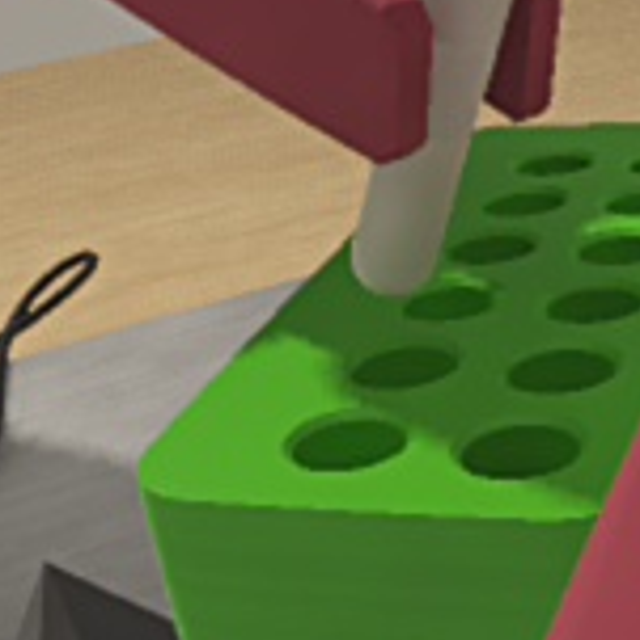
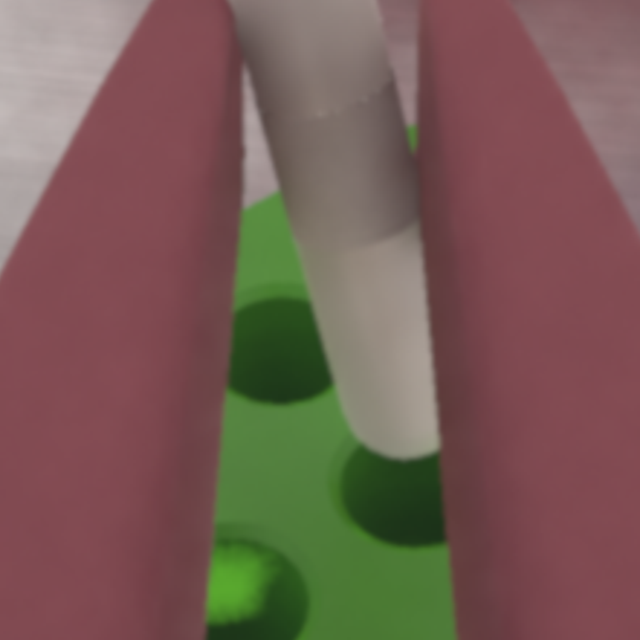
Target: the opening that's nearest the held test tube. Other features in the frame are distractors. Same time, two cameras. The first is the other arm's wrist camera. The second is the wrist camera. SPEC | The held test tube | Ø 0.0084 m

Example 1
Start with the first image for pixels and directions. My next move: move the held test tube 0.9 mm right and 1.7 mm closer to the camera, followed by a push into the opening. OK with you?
No. Swing the held test tube's back end 19.7° left and 8.7° farther from the camera, pivoting on its tip. Then make that move, and slide it straight in.
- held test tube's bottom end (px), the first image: [384, 289]
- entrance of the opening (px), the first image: [403, 361]
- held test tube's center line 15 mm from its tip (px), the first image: [420, 152]
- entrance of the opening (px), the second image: [414, 479]
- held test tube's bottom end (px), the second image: [417, 443]
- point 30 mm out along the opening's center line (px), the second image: [428, 189]
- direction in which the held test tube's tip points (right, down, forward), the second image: [0.23, 0.91, 0.34]
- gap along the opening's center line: 7.2 mm
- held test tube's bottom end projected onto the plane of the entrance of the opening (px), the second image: [414, 501]
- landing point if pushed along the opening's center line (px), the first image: [394, 356]
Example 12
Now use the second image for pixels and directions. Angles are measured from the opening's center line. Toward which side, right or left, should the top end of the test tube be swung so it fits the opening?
right
